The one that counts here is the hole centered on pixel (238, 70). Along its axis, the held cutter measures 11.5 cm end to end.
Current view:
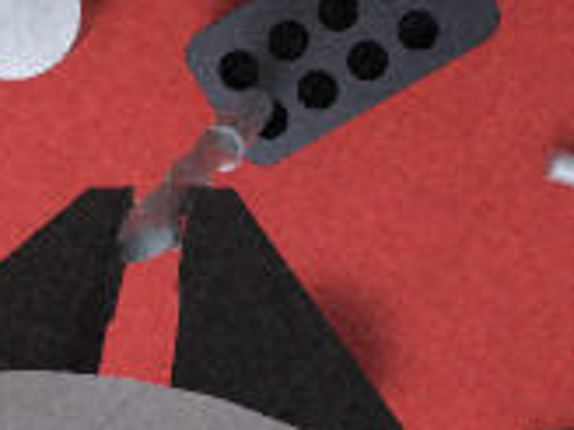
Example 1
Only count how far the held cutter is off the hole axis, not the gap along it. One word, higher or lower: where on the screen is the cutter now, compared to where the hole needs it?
lower
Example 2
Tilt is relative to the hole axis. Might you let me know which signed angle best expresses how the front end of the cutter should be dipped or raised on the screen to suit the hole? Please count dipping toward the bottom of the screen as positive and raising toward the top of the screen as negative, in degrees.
+3°
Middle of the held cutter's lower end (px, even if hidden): (254, 106)
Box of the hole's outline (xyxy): [218, 49, 259, 90]
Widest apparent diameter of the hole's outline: 41 px
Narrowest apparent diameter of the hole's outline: 41 px
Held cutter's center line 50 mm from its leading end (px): (221, 147)
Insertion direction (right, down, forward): [0.06, -0.11, 0.99]
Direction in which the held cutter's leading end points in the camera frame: [0.18, -0.16, 0.97]
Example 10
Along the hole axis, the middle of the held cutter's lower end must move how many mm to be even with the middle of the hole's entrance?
Hard to tell from nearly end-on: probably 0 to 12 mm. A side view would help.
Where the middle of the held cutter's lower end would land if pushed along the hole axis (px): (254, 104)
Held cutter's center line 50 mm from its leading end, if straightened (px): (248, 137)
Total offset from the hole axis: 10.4 mm
